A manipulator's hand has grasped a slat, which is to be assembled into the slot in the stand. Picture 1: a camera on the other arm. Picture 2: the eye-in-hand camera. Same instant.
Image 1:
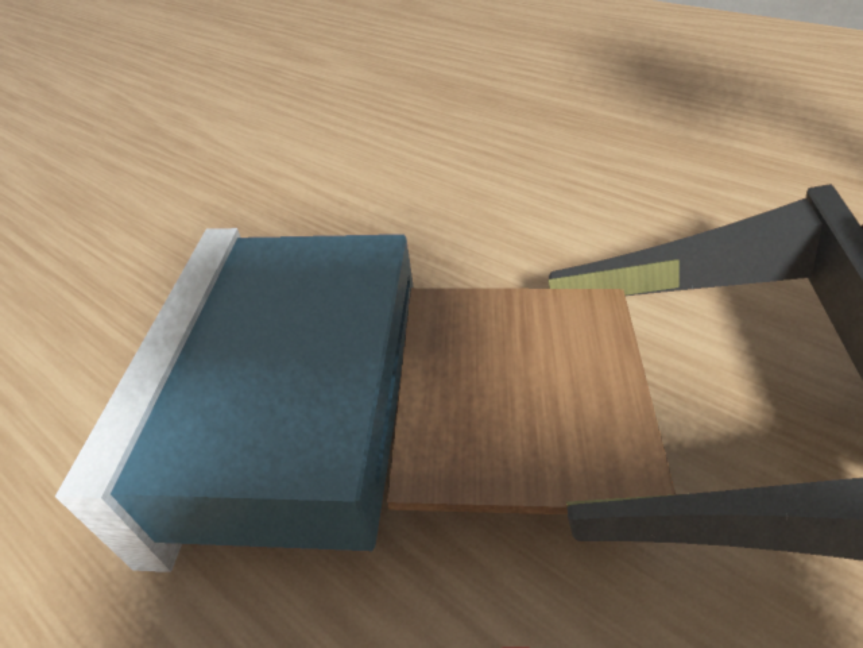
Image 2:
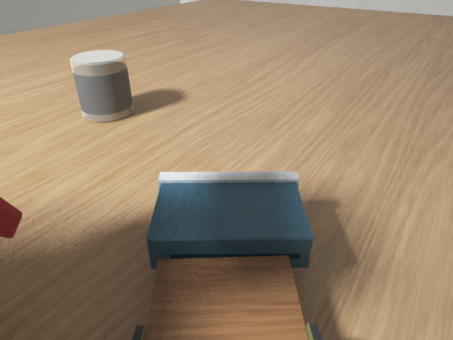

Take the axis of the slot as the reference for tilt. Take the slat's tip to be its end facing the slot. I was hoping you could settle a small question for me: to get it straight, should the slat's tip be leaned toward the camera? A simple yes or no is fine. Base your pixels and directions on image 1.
No
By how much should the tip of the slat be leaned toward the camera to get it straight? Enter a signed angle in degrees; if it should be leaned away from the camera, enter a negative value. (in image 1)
-3°
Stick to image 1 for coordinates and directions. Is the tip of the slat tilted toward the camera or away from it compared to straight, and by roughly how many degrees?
Toward the camera, 3°
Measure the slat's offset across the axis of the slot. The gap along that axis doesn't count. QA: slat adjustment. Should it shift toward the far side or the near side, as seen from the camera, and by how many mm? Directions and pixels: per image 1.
Far side, 4.3 mm
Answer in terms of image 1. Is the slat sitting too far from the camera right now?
No
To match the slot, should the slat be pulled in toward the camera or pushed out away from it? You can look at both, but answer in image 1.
Pushed out
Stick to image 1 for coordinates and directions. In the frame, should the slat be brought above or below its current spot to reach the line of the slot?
Above
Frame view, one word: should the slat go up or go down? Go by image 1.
up
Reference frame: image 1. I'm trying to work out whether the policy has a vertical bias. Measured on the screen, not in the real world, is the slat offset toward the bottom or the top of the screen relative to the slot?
Bottom
